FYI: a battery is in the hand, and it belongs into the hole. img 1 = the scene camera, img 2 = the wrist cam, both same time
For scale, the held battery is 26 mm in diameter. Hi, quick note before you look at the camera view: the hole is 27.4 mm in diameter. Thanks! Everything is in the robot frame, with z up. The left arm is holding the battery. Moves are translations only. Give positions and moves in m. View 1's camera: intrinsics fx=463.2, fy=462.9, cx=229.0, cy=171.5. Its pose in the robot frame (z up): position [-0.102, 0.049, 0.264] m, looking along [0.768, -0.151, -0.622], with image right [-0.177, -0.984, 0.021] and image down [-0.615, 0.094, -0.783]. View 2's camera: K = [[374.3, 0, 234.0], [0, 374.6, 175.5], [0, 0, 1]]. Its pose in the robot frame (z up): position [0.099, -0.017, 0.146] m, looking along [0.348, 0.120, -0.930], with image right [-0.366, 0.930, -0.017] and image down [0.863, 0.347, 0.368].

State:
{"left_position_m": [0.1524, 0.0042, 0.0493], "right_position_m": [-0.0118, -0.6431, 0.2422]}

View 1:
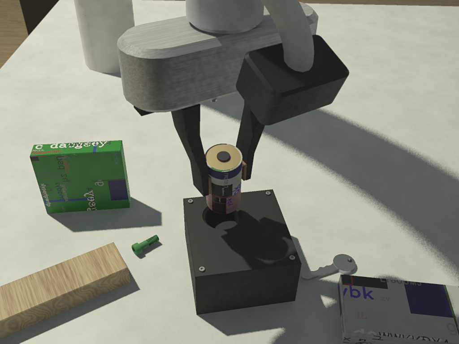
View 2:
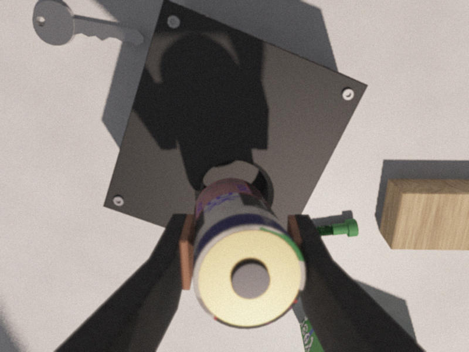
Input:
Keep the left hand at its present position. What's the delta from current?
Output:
[0.0000, 0.0000, 0.0000]
